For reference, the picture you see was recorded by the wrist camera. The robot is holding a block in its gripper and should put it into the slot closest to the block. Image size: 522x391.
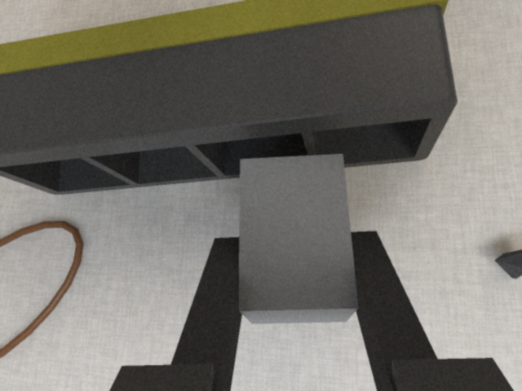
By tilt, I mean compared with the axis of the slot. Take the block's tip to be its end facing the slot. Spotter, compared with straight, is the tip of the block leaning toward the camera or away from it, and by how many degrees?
Away from the camera, 9°
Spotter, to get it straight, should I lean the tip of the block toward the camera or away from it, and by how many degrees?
Toward the camera, 9°
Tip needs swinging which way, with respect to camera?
Toward the camera.
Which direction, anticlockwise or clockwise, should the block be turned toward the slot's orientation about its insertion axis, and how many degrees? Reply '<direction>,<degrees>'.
anticlockwise,7
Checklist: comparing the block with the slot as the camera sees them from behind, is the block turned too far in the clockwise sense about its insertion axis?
Yes
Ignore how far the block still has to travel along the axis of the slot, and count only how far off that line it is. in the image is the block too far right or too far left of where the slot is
too far right
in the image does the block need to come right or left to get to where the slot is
left
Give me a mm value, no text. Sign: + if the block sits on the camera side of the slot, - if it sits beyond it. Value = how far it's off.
9.6
